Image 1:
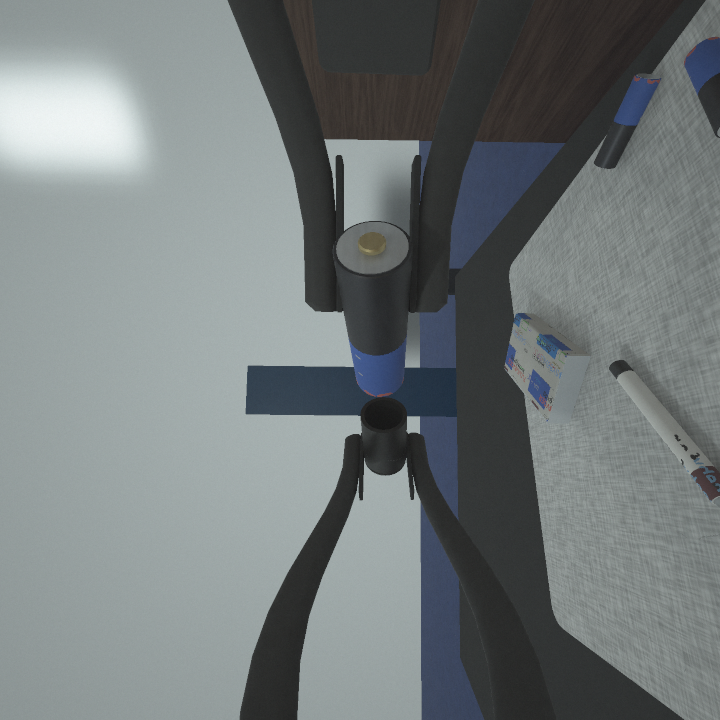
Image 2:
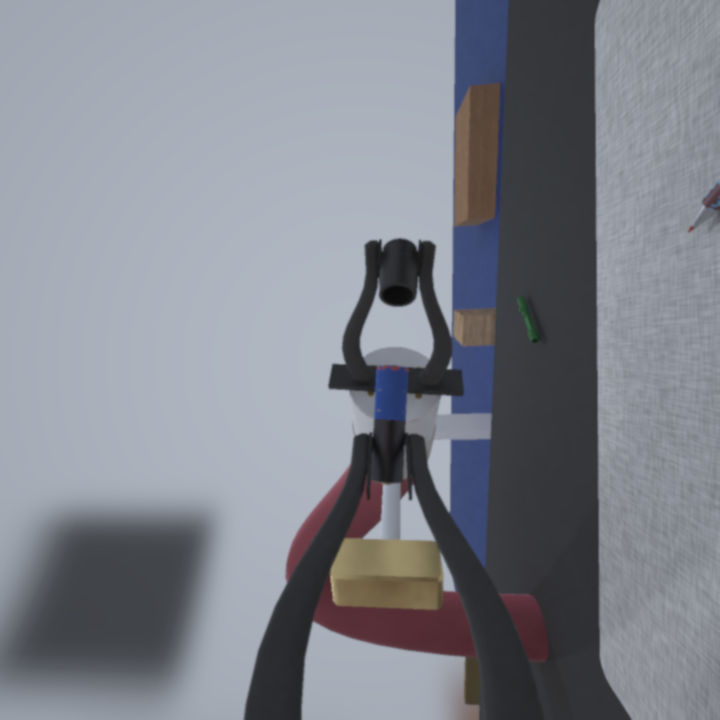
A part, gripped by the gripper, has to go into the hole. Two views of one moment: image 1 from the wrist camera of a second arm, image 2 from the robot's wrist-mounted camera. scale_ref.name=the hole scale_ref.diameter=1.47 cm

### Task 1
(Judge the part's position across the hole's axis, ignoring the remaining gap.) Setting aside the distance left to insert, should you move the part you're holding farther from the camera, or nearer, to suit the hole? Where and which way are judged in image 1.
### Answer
Farther
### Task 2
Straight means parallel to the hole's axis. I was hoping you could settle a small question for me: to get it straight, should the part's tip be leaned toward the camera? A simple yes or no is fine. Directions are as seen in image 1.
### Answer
Yes
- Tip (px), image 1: (379, 375)
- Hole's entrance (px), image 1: (383, 414)
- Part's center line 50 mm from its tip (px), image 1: (372, 246)
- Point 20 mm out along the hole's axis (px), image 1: (382, 376)
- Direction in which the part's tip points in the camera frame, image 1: [0.08, 0.49, 0.87]
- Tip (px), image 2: (392, 367)
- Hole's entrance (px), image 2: (397, 295)
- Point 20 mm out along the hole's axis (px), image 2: (395, 331)
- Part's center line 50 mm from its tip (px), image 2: (386, 480)
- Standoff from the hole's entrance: 31.6 mm
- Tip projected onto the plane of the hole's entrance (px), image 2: (395, 310)
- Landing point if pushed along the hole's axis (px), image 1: (382, 440)
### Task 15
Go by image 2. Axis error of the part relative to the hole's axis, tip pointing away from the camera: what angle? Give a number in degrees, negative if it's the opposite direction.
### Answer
-20
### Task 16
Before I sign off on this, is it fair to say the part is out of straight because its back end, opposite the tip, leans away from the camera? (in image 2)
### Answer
Yes
